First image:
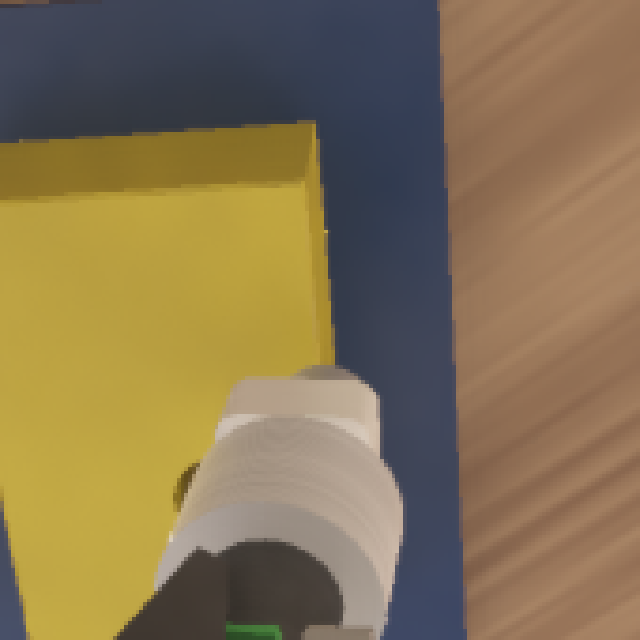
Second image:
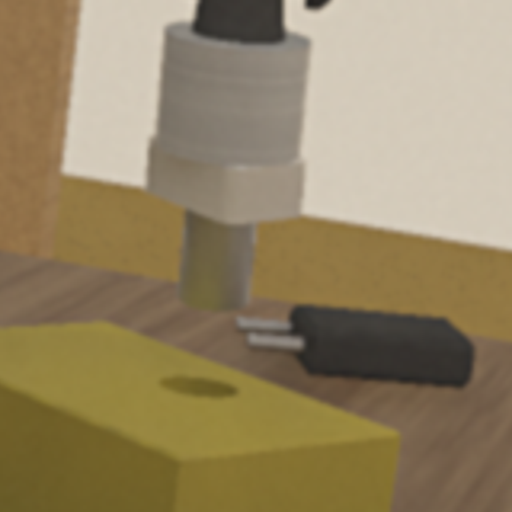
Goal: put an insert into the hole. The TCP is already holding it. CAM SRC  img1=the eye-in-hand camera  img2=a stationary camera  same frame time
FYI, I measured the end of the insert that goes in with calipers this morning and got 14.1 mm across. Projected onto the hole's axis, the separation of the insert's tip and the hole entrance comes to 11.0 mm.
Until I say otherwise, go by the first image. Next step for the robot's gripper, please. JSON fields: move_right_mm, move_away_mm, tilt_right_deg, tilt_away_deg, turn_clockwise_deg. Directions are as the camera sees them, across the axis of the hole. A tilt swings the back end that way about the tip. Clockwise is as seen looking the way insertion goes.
{"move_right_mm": -13.3, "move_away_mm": 23.2, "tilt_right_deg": 4, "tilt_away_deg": -4, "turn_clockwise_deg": 0}
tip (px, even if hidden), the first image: (326,407)
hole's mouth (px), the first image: (221,500)
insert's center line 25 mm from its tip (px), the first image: (302,492)
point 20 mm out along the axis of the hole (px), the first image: (208,561)
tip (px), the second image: (213,301)
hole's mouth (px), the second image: (198,387)
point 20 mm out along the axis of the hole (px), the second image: (212,281)
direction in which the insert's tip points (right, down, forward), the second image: [-0.10, 0.96, 0.28]
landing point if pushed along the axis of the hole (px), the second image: (206,355)
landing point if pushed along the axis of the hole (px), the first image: (330,378)
